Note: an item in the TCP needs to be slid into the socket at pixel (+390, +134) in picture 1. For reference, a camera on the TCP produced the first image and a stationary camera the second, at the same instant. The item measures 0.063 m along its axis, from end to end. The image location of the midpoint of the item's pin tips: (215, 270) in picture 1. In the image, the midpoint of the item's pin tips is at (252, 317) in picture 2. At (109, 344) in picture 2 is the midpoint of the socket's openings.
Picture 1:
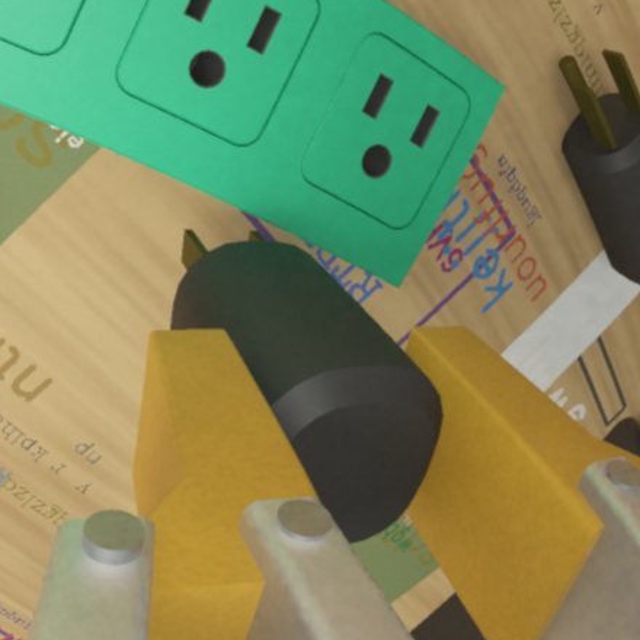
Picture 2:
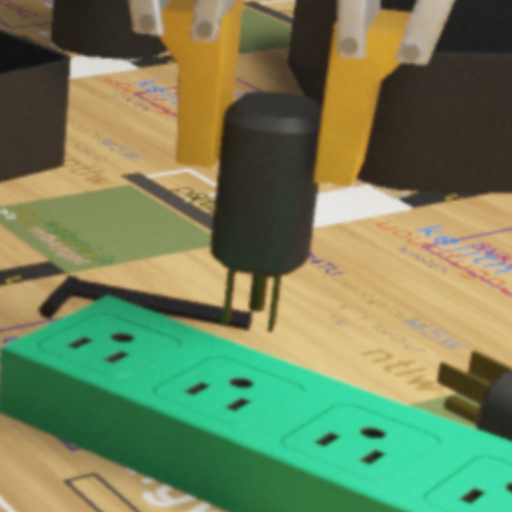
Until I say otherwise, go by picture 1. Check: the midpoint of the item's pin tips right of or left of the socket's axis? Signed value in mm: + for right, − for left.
-34.0

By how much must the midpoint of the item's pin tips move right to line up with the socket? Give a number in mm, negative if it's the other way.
34.0

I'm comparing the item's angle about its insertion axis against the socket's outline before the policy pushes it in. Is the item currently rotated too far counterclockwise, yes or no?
Yes.

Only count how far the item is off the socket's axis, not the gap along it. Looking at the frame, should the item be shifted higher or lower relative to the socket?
Higher
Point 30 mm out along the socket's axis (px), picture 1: (477, 180)
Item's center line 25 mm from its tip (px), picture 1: (257, 332)
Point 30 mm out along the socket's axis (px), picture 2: (117, 243)
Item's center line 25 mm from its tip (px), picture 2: (261, 235)
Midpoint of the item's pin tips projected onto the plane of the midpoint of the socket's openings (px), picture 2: (251, 324)
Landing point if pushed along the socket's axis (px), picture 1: (212, 266)

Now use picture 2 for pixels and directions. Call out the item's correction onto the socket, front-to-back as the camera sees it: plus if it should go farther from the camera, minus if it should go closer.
-20.8 mm

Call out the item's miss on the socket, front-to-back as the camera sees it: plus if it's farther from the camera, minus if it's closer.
+20.8 mm
